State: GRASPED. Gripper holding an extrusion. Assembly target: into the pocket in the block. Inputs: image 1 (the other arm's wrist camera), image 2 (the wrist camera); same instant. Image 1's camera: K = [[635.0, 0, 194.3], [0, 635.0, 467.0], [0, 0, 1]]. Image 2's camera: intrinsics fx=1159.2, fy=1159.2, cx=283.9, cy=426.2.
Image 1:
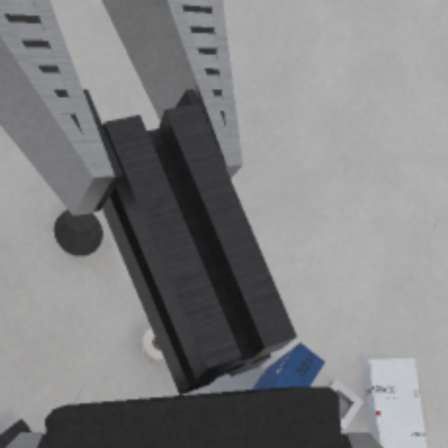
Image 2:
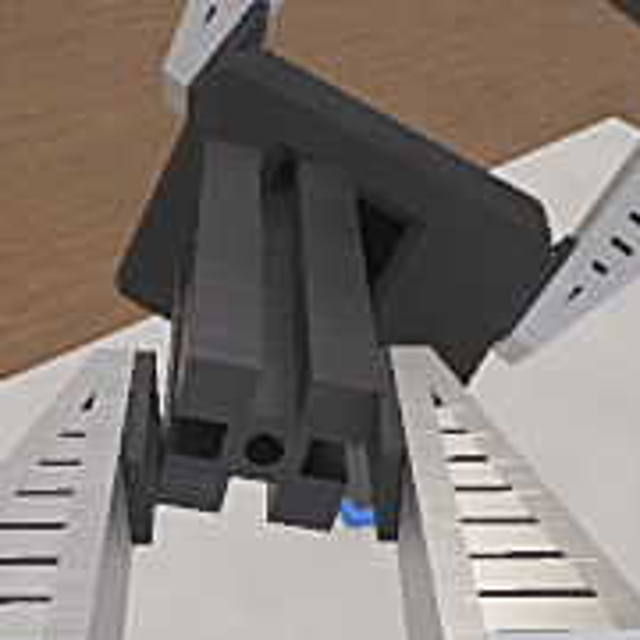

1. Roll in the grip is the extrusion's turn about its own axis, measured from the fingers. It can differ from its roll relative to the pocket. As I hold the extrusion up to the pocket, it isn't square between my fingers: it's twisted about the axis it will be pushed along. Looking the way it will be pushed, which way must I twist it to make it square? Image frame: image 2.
Counterclockwise
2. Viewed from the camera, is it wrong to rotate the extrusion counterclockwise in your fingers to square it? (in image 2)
No
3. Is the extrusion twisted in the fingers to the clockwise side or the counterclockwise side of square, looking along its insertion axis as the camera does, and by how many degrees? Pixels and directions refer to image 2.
the clockwise side, 14 degrees
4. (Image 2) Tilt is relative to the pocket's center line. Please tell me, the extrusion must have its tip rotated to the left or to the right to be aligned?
To the right.
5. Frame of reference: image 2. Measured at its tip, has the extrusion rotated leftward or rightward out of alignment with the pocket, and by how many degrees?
Leftward, 10°
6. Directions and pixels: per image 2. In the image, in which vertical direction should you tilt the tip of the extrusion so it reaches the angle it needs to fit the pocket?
Down
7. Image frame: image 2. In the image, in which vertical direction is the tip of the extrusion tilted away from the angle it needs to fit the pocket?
Up
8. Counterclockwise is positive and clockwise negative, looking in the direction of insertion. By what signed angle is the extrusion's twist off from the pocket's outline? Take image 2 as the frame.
+12°
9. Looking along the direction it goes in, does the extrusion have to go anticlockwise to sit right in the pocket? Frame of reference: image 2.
No
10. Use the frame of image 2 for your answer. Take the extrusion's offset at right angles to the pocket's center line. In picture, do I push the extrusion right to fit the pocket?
Yes
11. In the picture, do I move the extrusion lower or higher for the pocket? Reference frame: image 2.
Move it lower in the picture.
